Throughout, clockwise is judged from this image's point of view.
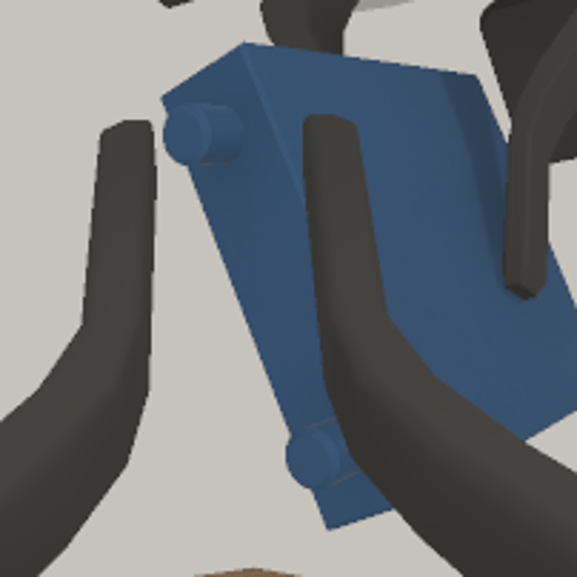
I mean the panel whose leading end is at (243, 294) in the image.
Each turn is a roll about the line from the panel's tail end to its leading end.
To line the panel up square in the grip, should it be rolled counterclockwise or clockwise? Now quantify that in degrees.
16° clockwise

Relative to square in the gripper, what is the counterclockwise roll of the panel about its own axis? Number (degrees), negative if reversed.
16
